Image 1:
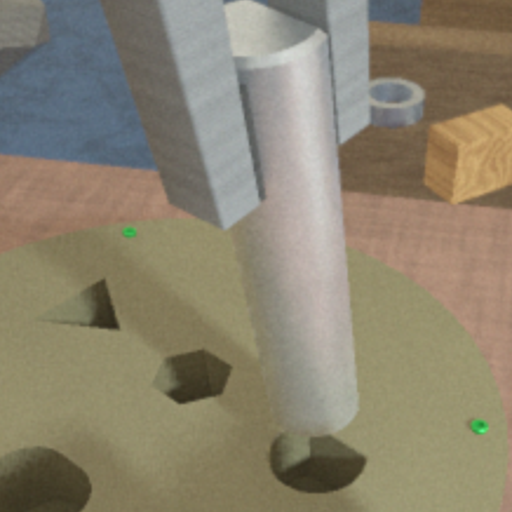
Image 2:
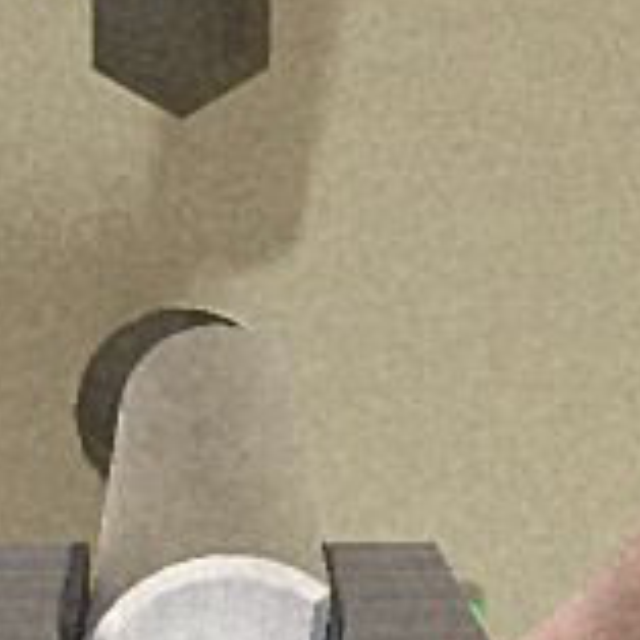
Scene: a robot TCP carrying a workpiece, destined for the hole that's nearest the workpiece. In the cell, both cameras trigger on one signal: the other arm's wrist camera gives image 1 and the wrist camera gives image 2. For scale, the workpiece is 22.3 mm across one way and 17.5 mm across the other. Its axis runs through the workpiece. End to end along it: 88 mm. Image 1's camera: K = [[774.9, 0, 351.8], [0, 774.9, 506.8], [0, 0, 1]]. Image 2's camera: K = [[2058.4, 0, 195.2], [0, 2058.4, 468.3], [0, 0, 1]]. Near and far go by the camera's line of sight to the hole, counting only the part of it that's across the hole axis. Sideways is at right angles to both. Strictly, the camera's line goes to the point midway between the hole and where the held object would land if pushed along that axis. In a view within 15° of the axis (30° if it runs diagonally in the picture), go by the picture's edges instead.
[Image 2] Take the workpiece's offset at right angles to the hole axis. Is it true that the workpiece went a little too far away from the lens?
No

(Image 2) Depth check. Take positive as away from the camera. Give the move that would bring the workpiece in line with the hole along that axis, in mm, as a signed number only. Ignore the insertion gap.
+1.6

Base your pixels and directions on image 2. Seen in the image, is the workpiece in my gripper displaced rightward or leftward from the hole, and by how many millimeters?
Rightward, 3.6 mm

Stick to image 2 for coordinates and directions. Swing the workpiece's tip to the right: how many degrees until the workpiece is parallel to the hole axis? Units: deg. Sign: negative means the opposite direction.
-5

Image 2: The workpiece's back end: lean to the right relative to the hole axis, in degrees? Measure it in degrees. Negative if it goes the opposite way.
-5

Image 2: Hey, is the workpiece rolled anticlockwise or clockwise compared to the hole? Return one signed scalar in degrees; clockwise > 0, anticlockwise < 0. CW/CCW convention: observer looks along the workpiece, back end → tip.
+6

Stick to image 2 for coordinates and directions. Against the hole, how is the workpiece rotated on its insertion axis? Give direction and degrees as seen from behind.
Clockwise 6°

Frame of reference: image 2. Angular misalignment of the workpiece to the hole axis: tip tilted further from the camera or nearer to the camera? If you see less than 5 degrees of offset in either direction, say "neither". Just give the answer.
neither

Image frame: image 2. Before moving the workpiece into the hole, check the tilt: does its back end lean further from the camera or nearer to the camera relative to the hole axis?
nearer
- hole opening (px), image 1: (317, 454)
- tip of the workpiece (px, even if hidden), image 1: (315, 406)
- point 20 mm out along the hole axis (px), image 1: (316, 398)
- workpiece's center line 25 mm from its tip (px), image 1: (303, 330)
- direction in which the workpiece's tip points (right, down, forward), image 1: [0.06, 0.57, 0.82]
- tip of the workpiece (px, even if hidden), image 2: (217, 419)
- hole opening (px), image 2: (181, 412)
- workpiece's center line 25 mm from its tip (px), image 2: (219, 476)
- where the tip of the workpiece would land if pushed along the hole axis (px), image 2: (204, 389)
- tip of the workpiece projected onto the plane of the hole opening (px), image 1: (316, 443)
